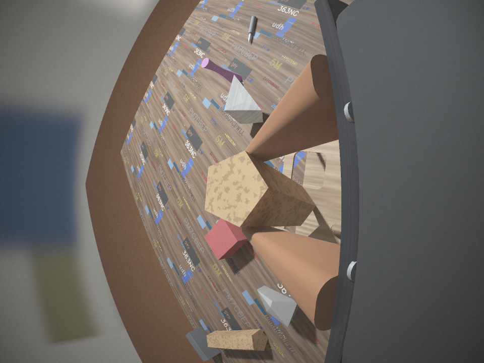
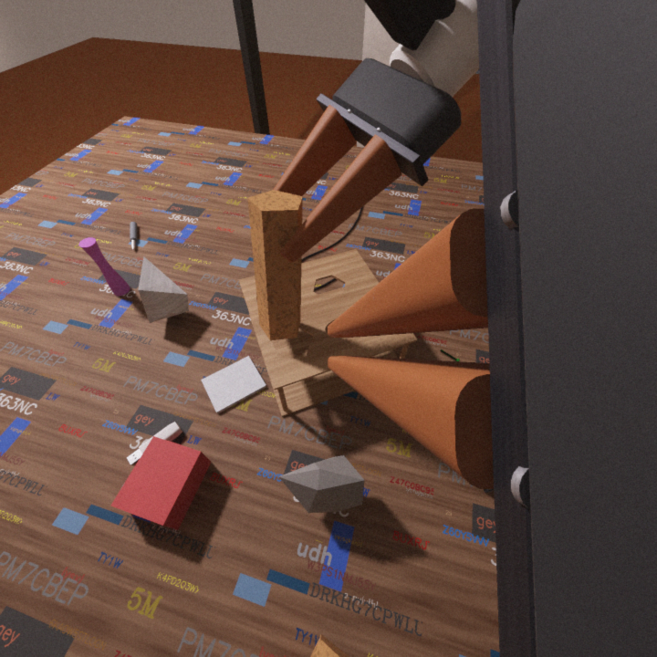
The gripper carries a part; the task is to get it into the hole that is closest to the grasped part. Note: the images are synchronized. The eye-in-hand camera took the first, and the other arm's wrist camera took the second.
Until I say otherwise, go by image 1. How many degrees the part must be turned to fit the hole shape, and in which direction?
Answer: 10° clockwise

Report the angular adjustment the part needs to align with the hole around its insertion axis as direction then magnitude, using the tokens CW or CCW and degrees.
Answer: CW 10

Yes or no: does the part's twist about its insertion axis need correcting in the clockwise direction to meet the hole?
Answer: Yes

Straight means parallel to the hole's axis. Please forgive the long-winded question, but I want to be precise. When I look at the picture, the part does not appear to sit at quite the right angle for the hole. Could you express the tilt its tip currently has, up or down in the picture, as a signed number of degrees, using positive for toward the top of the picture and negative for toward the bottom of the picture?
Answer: -5°

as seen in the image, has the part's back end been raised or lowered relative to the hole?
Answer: it's been raised.

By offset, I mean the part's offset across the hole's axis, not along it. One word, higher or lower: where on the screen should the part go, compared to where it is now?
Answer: lower

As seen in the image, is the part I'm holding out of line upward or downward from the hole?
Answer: upward

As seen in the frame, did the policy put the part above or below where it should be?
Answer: Above

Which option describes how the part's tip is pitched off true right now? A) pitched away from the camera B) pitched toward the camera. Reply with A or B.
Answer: A
